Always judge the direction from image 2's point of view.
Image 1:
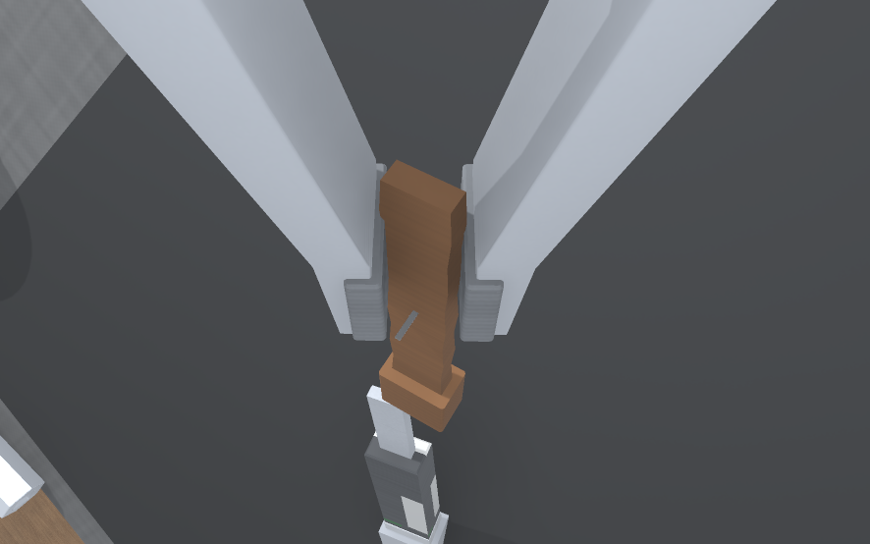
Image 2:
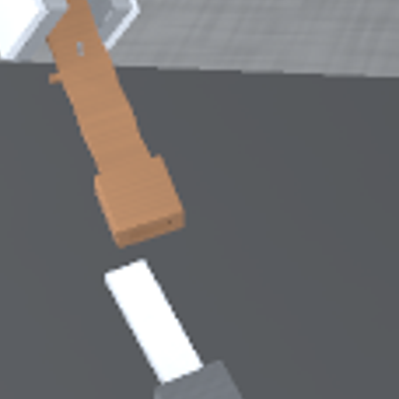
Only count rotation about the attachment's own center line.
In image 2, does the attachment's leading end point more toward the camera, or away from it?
toward
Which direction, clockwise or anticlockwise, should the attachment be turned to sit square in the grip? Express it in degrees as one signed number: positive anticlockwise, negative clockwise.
-30.3
